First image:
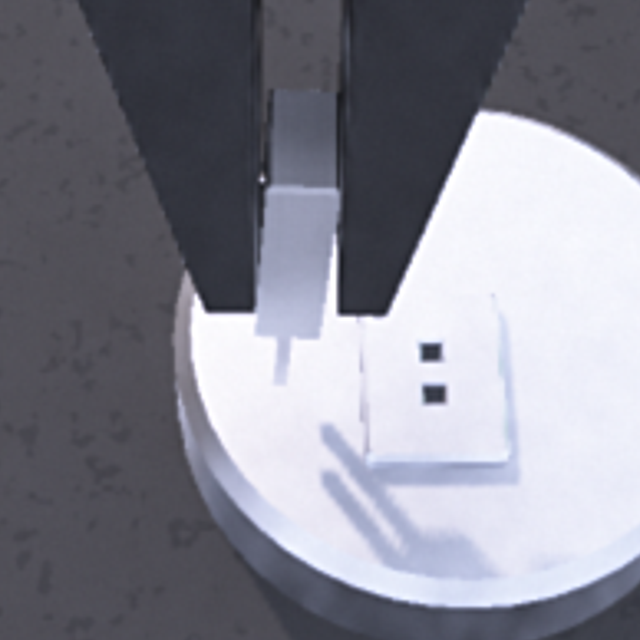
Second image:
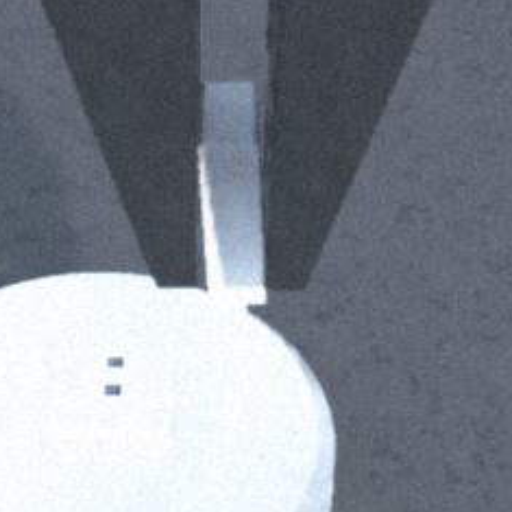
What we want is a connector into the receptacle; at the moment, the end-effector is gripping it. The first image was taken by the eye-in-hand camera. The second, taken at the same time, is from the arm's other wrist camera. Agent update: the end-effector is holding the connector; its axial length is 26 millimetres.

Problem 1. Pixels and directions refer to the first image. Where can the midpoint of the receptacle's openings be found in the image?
[433, 371]
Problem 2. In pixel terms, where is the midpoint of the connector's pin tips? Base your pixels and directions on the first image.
[280, 358]
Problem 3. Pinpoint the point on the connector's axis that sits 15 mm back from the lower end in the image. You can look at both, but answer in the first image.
[293, 241]
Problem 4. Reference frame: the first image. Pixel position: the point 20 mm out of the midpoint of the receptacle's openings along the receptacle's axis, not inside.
[455, 232]
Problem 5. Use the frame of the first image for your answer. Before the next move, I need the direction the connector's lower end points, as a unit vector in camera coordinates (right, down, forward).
[-0.07, 0.59, 0.80]
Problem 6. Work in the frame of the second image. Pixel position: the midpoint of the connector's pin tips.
[241, 345]
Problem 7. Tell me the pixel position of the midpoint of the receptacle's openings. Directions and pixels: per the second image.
[113, 373]
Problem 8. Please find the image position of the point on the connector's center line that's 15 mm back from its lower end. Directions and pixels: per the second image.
[234, 219]
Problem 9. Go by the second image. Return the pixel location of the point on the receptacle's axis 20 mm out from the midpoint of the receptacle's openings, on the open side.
[105, 195]
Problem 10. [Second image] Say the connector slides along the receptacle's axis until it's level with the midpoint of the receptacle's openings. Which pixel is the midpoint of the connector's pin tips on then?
[241, 370]
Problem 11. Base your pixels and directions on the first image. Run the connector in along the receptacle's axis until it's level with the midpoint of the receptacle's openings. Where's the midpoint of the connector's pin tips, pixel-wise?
[280, 377]
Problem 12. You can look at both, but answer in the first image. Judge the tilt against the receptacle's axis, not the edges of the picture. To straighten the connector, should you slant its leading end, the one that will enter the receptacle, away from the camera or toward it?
away
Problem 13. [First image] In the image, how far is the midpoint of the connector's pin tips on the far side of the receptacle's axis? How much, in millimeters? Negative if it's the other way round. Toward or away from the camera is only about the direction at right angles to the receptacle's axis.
-1.6
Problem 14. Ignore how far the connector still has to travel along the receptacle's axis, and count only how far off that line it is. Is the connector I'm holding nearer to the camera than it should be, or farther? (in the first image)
It's nearer than it should be.
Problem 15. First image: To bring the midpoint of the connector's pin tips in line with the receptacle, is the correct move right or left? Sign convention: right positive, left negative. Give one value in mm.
11.3
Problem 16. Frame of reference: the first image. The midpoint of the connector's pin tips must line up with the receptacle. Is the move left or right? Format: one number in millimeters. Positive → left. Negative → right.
-11.3
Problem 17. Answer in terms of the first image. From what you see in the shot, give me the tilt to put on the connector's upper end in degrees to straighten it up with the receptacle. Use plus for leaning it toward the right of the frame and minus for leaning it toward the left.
-3°
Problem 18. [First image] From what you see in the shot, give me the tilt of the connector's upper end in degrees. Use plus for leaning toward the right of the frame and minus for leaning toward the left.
3°
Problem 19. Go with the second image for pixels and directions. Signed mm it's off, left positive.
-11.4 mm
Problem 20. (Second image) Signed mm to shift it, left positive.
11.4 mm
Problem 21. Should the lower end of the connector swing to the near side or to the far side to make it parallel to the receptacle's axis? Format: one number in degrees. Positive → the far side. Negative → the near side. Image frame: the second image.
-4
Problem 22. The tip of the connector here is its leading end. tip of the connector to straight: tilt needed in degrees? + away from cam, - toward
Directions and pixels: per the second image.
-4°
